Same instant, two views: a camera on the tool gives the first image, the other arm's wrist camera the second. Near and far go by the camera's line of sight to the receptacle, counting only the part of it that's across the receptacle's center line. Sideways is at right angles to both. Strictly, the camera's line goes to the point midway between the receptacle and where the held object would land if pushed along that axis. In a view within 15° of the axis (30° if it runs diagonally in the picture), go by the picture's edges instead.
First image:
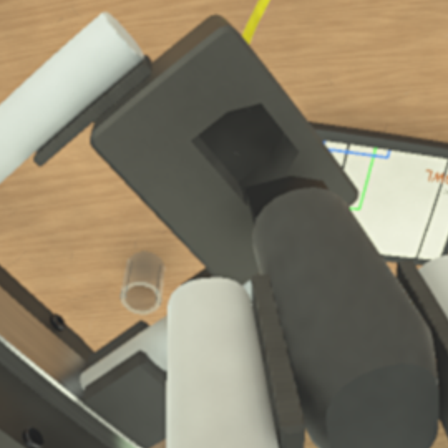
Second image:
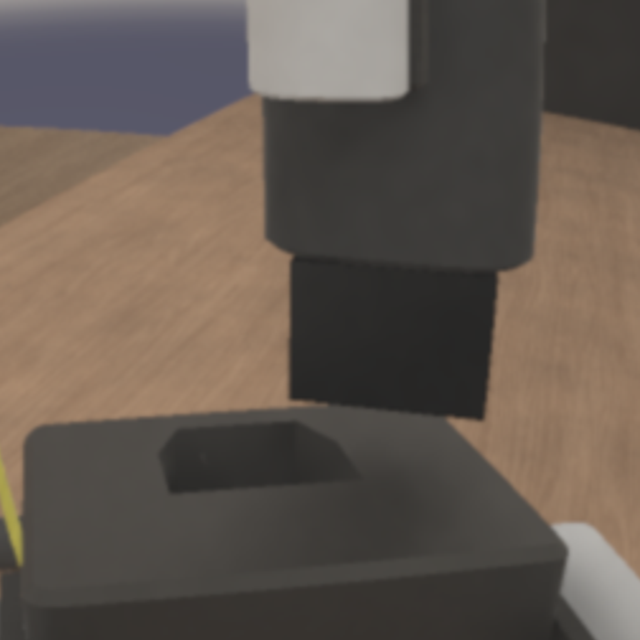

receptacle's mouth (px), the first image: (250, 151)
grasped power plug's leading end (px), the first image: (291, 218)
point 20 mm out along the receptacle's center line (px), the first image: (272, 197)
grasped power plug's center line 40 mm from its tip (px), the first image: (360, 369)
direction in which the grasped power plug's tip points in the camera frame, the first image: [-0.08, -0.45, 0.89]
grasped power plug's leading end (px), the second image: (391, 383)
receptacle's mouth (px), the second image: (252, 453)
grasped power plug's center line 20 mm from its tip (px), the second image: (401, 146)
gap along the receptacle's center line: 6.2 mm
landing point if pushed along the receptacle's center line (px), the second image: (387, 450)
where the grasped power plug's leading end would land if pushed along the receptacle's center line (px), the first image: (283, 203)
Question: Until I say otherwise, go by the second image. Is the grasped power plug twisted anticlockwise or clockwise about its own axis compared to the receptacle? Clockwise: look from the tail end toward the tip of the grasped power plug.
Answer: clockwise
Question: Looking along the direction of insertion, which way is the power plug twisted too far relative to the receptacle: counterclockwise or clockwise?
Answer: clockwise
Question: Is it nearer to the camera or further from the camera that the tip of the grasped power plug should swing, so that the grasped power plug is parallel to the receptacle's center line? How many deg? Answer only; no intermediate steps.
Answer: nearer, 1°
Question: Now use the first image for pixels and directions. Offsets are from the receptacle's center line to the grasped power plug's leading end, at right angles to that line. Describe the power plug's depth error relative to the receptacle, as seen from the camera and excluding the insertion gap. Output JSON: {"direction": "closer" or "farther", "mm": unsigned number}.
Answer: {"direction": "farther", "mm": 11.9}
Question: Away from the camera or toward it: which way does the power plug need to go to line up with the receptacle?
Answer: toward
